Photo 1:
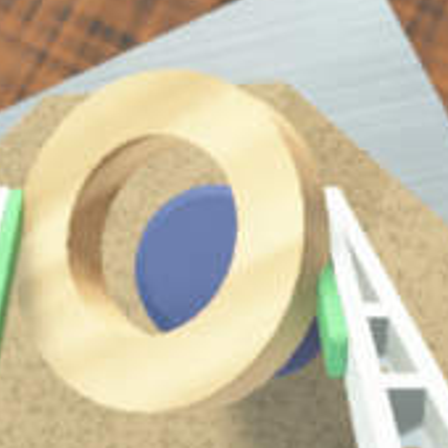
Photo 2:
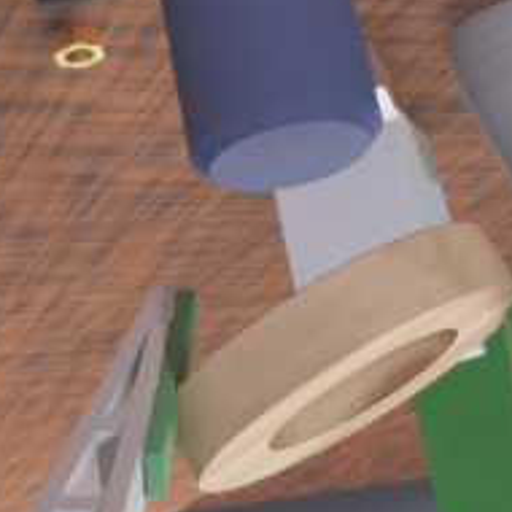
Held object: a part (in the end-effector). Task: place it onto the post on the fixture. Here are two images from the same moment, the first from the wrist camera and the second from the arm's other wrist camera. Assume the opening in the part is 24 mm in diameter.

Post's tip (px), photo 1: (212, 264)
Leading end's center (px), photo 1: (182, 242)
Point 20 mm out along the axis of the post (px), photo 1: (183, 241)
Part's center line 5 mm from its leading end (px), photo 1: (161, 236)
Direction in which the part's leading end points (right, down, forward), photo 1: [0.51, 0.33, 0.80]
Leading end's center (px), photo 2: (327, 326)
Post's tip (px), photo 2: (290, 157)
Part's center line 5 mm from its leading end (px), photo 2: (350, 365)
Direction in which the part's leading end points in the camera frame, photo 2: [-0.51, -0.77, 0.39]
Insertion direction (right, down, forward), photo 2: [-0.22, -0.87, 0.45]
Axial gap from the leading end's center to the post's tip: 20.6 mm
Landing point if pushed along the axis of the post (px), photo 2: (290, 157)
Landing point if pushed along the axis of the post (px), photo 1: (212, 265)
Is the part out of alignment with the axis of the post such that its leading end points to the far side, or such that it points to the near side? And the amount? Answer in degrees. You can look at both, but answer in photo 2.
1° to the near side
